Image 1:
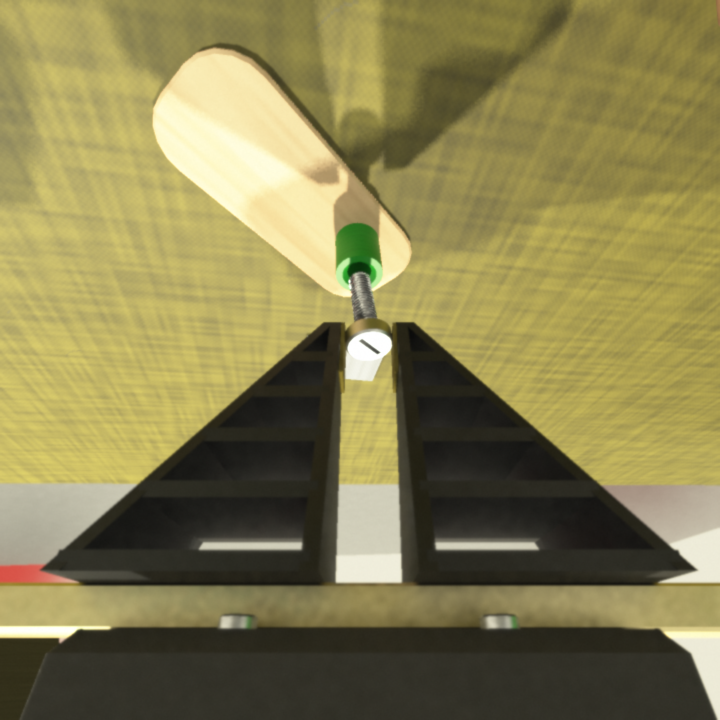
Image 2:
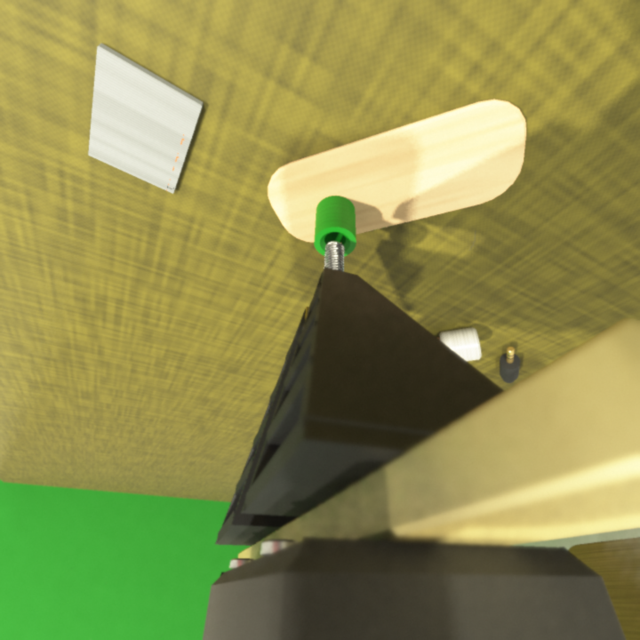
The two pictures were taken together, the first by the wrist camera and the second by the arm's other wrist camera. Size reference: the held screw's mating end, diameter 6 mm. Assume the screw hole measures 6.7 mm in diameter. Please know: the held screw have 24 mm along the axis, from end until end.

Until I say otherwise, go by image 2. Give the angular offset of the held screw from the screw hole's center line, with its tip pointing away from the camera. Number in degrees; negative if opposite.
-3
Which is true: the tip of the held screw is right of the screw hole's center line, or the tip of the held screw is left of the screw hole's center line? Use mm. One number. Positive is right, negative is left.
-0.1
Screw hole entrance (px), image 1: (359, 274)
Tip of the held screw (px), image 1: (359, 279)
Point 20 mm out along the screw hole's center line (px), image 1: (363, 329)
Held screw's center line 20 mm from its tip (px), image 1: (368, 335)
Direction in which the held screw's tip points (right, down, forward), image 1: [-0.12, -0.78, 0.61]
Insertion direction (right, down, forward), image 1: [-0.06, -0.79, 0.61]
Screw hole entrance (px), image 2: (335, 243)
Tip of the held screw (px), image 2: (334, 247)
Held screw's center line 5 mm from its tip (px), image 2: (334, 260)
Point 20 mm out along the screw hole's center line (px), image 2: (334, 294)
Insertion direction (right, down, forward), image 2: [0.02, -0.82, 0.57]
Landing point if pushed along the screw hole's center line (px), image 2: (334, 243)
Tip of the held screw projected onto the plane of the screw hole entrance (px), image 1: (359, 275)
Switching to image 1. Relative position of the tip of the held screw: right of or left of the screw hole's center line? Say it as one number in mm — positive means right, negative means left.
-0.1
